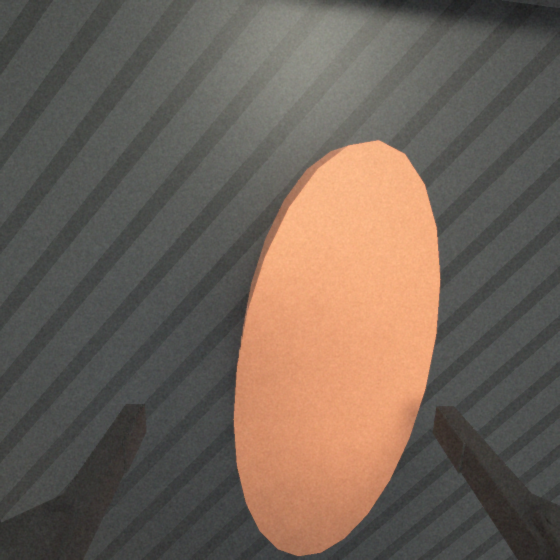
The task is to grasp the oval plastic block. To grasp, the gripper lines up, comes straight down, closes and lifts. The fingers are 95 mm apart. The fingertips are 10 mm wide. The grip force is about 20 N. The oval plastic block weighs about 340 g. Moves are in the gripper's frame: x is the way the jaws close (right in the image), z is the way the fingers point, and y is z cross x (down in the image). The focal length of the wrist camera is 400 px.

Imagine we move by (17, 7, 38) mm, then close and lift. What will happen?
It's held firmly, and lifts cleanly.

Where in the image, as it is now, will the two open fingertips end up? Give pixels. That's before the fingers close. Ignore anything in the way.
(213, 378) and (434, 380)
